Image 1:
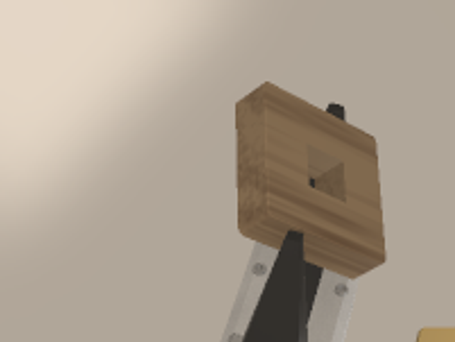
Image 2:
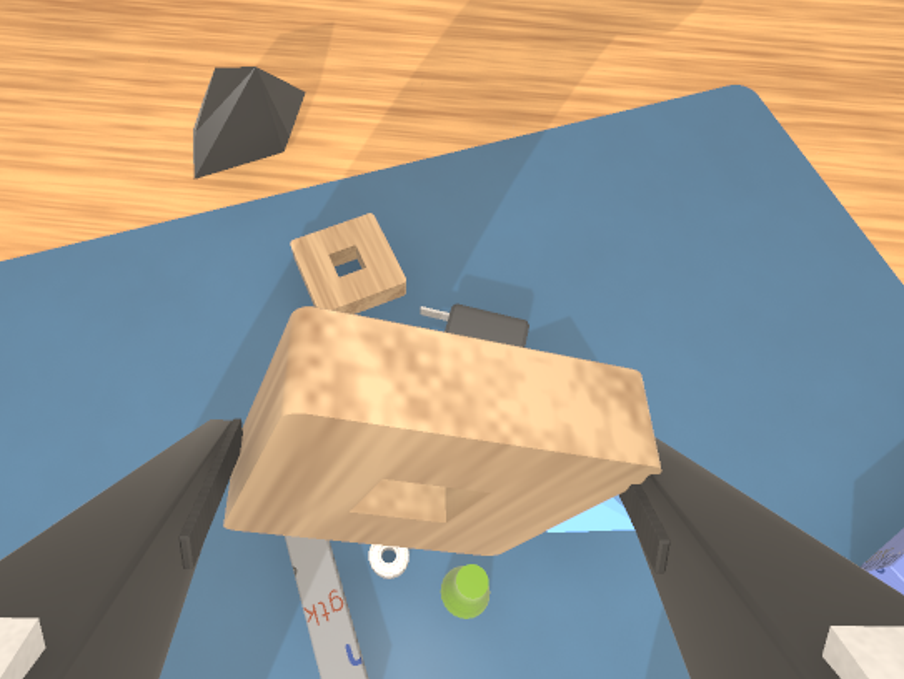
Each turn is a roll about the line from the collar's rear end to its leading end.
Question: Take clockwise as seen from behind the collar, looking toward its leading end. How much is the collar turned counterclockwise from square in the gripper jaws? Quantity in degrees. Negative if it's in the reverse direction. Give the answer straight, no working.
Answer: -20.3
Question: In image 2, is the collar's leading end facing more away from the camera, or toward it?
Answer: away
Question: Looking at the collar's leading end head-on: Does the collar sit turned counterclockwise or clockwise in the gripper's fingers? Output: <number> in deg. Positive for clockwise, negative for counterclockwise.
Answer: -20.3
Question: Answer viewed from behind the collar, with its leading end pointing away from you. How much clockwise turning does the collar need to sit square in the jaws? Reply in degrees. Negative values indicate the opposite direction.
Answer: -20.3
